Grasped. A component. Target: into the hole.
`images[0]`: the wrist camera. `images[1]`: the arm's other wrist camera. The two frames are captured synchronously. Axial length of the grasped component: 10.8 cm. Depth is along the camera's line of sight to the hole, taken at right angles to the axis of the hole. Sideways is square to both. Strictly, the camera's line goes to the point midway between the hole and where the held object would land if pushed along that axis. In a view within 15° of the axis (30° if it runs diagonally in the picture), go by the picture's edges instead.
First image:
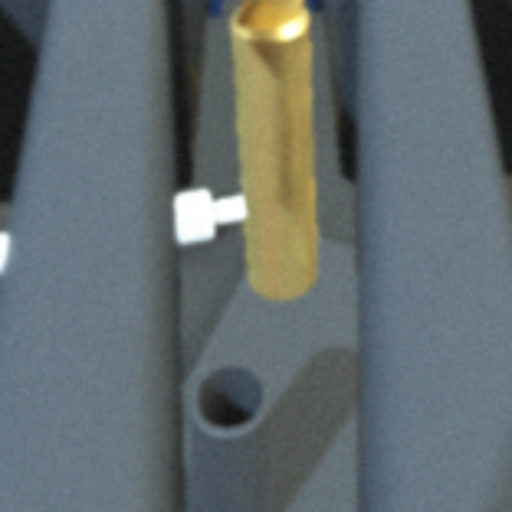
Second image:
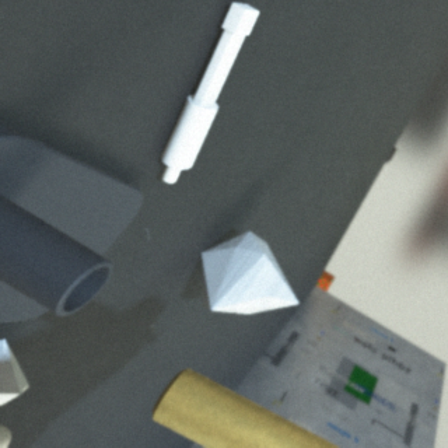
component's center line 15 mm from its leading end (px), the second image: (226, 421)
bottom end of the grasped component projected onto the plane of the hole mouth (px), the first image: (282, 405)
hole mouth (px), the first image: (229, 396)
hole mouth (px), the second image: (87, 288)
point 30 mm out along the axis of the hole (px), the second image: (197, 355)

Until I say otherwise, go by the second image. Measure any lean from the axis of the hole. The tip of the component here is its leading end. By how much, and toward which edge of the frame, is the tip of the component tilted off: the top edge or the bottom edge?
3° toward the bottom edge
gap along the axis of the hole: 28.7 mm
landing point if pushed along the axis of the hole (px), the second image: (60, 325)
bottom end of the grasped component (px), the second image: (167, 391)
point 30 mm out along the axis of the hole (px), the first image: (226, 262)
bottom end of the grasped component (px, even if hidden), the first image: (283, 277)

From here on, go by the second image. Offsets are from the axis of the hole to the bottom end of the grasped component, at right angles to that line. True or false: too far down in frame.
True
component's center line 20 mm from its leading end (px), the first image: (277, 174)

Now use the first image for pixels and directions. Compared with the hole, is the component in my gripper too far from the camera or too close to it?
It's too close to the camera.

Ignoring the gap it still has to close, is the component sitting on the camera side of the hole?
Yes
